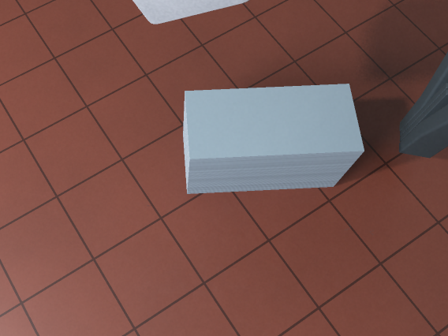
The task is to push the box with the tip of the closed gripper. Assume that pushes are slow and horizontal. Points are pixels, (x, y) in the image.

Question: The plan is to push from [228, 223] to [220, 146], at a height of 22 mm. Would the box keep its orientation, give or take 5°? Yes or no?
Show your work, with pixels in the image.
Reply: In the image, it goes mostly up.
The center of mass is at [263, 141]. Projected to the push's height, it's at [265, 137].
The push's line passes left of the center of mass.
Pushing up, left of the center of mass, turns it clockwise.
Answer: No
